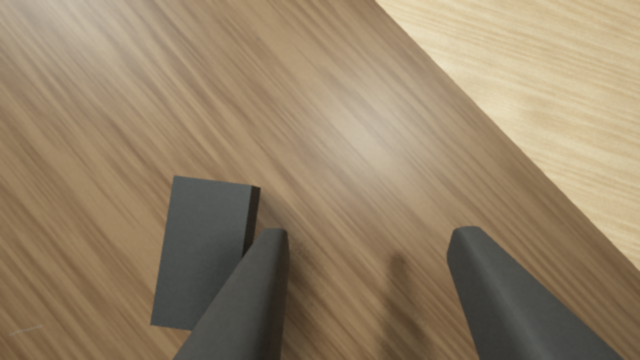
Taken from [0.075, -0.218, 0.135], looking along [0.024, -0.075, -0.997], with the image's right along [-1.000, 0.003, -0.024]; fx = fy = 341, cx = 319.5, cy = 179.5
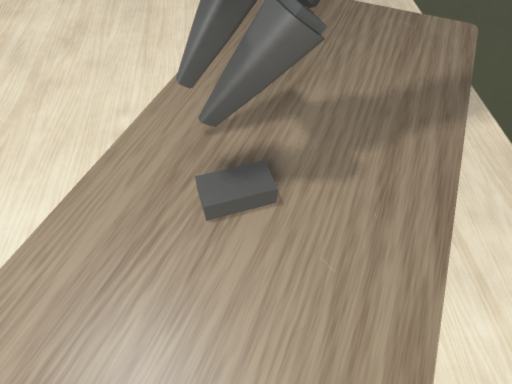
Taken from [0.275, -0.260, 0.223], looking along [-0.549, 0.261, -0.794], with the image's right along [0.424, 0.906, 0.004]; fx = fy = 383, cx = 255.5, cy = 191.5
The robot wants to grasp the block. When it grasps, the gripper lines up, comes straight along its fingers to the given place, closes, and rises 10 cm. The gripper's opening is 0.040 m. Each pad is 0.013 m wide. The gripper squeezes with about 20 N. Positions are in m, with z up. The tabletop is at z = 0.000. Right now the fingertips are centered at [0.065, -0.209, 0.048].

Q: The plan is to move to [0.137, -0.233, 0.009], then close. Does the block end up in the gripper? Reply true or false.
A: false

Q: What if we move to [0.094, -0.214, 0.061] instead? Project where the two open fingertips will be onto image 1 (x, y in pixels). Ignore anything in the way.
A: [146, 228] and [332, 226]

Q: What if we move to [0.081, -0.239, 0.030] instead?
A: [243, 140] and [371, 138]

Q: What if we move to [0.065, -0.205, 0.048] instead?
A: [288, 261] and [449, 260]

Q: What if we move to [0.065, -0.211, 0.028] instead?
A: [296, 229] and [426, 228]

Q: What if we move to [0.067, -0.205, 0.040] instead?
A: [283, 255] and [430, 254]
